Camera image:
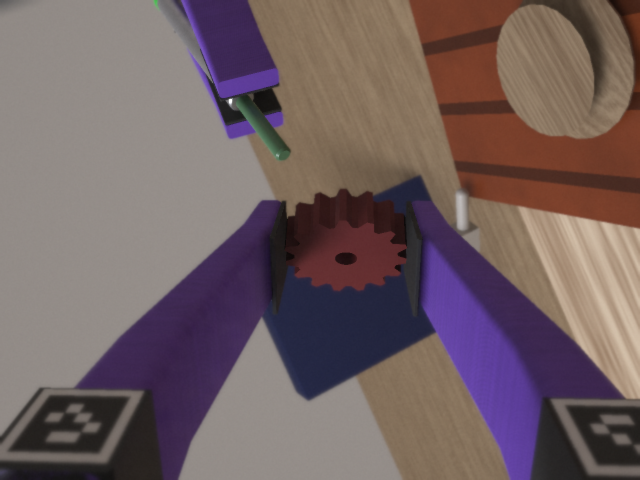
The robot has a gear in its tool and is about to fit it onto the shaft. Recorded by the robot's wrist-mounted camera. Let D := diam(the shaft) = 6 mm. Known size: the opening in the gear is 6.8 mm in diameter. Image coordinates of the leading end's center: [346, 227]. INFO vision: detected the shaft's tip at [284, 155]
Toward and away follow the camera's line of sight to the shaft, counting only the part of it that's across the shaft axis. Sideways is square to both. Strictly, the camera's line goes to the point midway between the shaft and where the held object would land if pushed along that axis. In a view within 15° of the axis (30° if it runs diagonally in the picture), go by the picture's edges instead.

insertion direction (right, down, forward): [-0.50, -0.69, 0.53]
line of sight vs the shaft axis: 50.0°
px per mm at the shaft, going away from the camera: 1.9
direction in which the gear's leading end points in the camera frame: [0.03, -0.81, 0.59]
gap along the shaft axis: 38.5 mm
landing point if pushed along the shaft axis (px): [288, 153]
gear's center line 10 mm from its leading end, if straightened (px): [363, 250]
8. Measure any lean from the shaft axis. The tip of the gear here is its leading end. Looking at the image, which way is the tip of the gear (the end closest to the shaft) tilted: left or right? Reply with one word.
right
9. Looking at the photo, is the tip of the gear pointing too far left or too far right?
It's pointing too far right.
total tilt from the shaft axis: 31.7°
